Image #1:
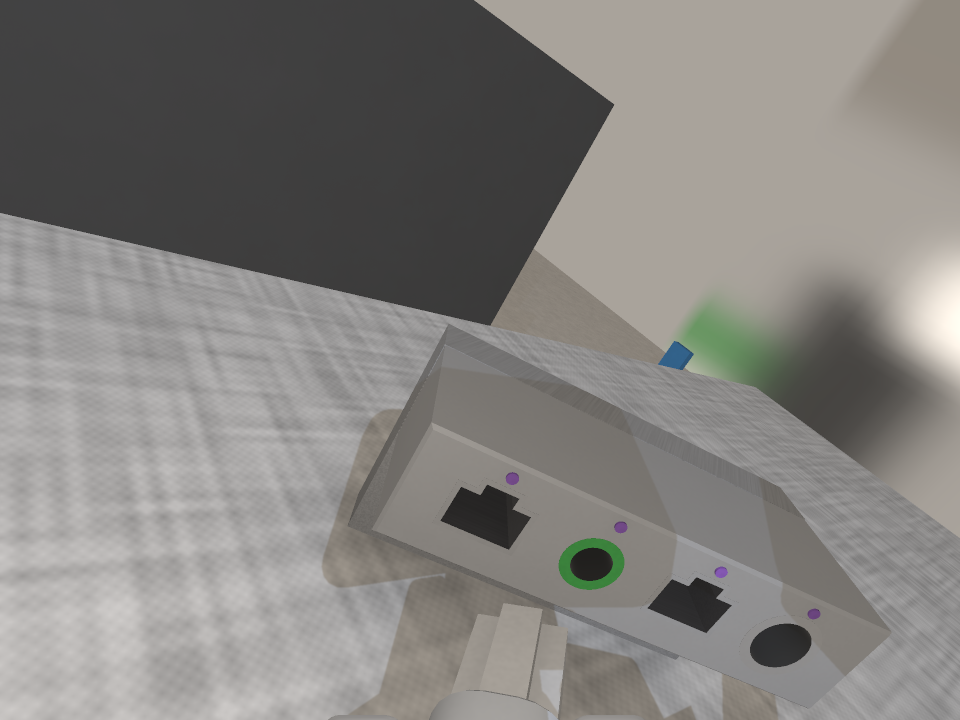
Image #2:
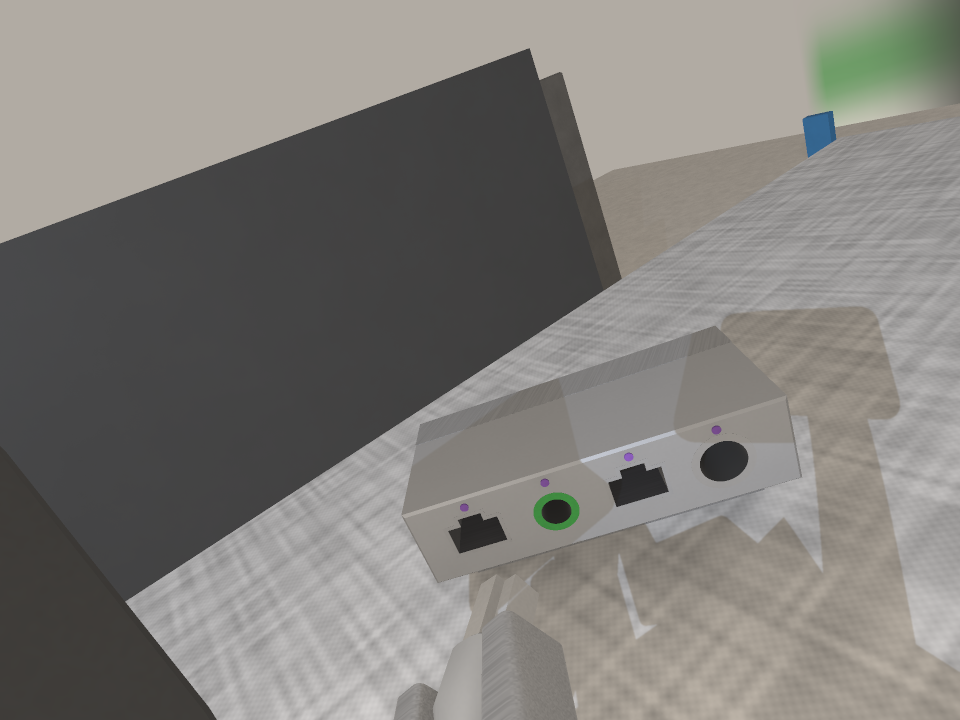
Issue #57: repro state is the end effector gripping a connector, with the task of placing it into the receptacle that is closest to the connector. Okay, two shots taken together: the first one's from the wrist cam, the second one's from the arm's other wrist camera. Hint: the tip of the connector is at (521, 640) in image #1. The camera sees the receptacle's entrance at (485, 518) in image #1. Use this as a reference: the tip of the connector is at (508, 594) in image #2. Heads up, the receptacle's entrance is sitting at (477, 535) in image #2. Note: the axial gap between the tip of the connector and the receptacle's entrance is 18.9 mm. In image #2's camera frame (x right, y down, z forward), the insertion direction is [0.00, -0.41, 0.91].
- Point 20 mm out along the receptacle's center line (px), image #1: (485, 621)
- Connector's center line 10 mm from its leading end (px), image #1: (508, 702)
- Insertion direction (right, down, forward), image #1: [0.00, -0.40, 0.92]
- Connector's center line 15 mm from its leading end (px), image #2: (491, 658)
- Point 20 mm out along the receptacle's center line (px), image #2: (476, 600)
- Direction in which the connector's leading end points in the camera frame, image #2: [0.24, -0.45, 0.86]
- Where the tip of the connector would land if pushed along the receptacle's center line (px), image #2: (506, 533)
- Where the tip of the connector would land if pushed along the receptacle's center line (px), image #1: (515, 542)
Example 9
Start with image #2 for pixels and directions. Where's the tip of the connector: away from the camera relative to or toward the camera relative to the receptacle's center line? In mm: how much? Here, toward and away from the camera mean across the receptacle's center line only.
0.4 mm toward
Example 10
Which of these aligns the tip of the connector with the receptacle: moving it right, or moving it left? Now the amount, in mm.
6.6 mm left
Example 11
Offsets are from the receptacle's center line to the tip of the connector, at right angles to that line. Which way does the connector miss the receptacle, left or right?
right
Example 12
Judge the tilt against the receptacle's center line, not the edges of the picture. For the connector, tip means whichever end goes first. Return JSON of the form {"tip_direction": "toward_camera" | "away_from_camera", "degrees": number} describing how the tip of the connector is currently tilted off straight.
{"tip_direction": "toward_camera", "degrees": 4}
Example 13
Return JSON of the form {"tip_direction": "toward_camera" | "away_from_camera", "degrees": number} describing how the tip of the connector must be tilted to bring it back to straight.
{"tip_direction": "away_from_camera", "degrees": 4}
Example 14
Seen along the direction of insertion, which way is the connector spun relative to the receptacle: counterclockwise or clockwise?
It's spun counterclockwise.
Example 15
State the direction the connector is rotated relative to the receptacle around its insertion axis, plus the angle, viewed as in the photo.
counterclockwise, 28°
